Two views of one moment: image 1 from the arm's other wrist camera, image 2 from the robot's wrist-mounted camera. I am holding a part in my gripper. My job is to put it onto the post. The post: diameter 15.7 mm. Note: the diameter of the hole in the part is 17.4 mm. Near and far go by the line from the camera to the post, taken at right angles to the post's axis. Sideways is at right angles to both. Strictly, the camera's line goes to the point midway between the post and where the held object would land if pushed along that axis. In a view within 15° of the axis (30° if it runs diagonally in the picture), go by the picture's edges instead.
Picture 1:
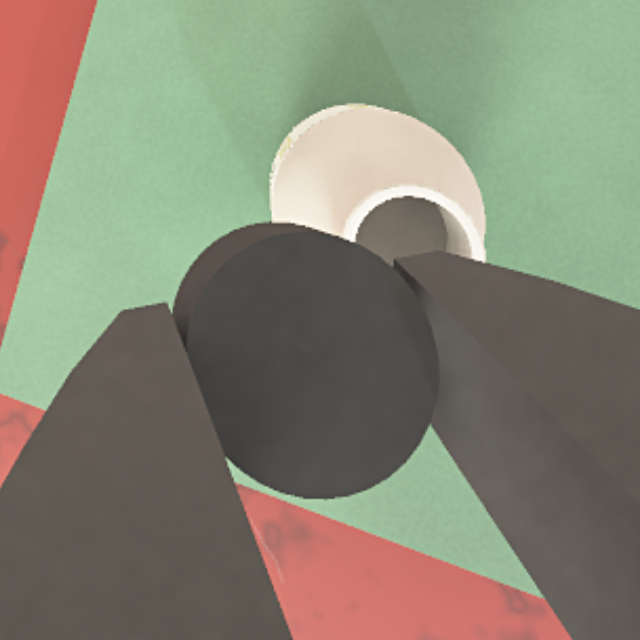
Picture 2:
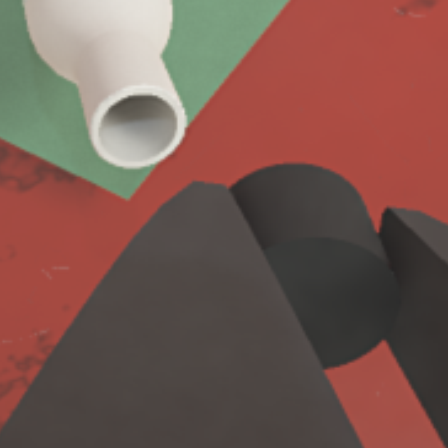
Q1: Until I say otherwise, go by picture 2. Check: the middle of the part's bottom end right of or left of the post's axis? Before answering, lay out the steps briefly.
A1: Leading end at (288, 225), post at (138, 128)
Gap along the axis ≈ 23.8 mm
Pushed straight on, it lands at (234, 123)
Its miss has a component of 90.2 px right
Scale that way ≈ 6.2 px/mm
Offset = 90.2 / 6.2 = 14.5 mm
Answer: Right
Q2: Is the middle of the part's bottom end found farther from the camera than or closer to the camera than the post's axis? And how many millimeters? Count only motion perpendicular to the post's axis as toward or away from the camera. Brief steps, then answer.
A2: Leading end at (288, 225), post at (138, 128)
Gap along the axis ≈ 23.8 mm
Pushed straight on, it lands at (234, 123)
Its miss has a component of 33.4 px farther from the camera
Scale that way ≈ 5.06 px/mm
Offset = 33.4 / 5.06 = 6.6 mm
Answer: 6.6 mm farther
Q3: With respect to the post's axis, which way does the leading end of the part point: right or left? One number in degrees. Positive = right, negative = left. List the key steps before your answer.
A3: Leading end at (288, 225)
10 mm back along its center line: (304, 282)
If it were straight, that would be at (318, 281)
The difference has a component of 13.4 px left
At about 8.06 px/mm, that's 13.4 / 8.06 = 1.7 mm
Its tail end leans asin(1.7 / 10) = 10° that way, so its leading end points right
Answer: +10
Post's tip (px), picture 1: (412, 254)
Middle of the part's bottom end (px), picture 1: (280, 335)
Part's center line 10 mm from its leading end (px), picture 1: (302, 354)
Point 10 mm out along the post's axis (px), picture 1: (425, 268)
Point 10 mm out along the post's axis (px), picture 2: (151, 167)
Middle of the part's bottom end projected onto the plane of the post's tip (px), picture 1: (275, 290)
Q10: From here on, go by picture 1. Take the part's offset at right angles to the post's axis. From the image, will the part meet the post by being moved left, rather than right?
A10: No
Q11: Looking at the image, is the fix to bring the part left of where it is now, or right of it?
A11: The fix is to bring it right.
